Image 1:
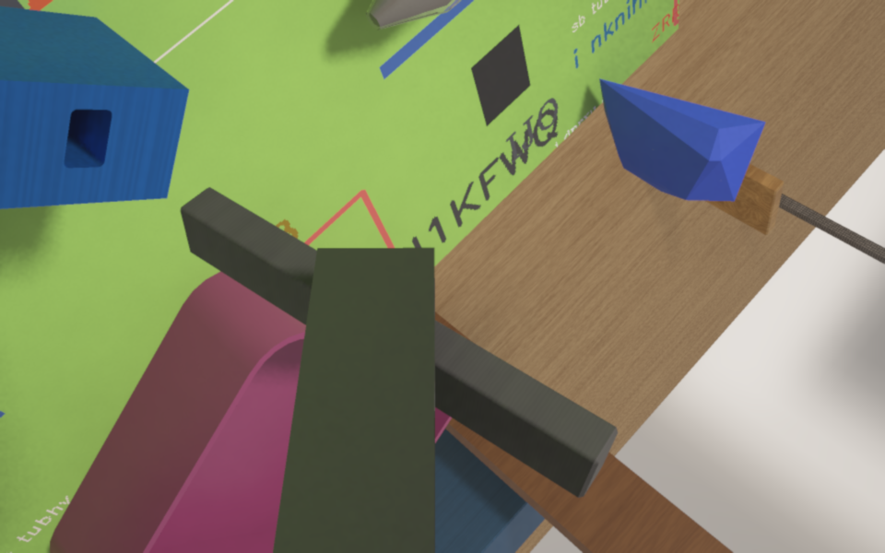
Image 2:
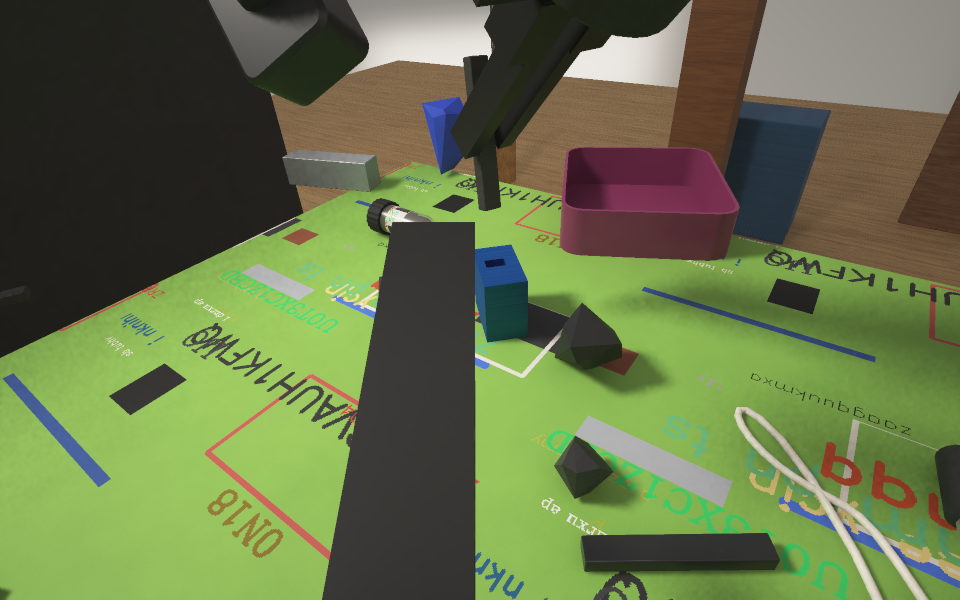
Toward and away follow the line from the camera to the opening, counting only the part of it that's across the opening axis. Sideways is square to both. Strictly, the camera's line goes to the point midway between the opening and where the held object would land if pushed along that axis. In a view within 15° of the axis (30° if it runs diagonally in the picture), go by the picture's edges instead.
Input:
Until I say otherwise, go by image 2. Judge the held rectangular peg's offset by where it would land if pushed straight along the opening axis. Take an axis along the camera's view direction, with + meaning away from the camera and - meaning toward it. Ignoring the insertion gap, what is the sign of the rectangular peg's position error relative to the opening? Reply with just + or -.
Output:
+
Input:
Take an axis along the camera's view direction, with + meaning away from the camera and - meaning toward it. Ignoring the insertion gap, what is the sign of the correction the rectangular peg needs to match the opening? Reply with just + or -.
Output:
-
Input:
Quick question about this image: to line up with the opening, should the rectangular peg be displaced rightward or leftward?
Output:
It should be displaced rightward.
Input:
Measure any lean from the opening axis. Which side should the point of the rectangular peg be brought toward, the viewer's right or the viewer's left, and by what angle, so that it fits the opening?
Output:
The viewer's left, 3°
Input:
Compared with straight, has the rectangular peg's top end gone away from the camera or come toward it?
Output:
Away
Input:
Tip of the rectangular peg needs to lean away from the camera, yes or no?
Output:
Yes
